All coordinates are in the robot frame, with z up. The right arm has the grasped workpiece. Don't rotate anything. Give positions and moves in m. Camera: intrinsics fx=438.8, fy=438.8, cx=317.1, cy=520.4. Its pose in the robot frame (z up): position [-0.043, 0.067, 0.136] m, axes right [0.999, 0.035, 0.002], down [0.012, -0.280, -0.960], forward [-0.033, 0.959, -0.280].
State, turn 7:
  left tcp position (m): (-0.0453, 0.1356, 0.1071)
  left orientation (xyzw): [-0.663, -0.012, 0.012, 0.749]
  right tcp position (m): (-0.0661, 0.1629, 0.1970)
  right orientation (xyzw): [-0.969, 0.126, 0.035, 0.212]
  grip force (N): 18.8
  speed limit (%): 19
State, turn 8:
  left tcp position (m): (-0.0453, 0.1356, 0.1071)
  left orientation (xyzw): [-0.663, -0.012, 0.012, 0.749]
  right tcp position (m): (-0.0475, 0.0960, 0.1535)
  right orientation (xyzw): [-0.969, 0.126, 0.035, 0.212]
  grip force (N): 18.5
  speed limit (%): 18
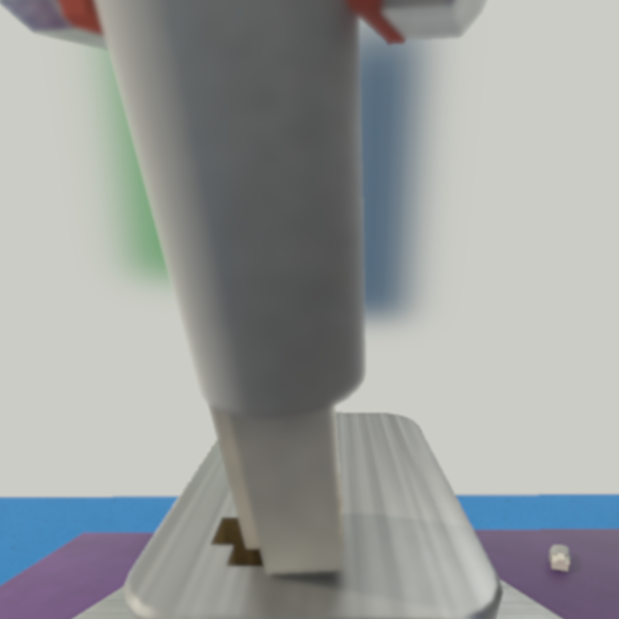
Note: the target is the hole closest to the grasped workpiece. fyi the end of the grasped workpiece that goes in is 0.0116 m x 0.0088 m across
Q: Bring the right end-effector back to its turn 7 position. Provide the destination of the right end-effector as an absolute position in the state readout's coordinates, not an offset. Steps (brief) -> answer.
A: Now at (-0.0475, 0.0960, 0.1535)
Move by (-0.0186, 0.0669, 0.0435)
x: -0.0475 - 0.0186 = -0.0661
y: 0.0960 + 0.0669 = 0.1629
z: 0.1535 + 0.0435 = 0.1970
So: (-0.0661, 0.1629, 0.1970)

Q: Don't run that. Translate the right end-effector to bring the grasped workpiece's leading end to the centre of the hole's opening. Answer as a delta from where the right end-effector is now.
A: (-0.0036, 0.0018, -0.0007)

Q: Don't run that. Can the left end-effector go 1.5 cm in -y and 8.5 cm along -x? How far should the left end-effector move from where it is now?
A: (-0.0850, -0.0150, 0.0000)
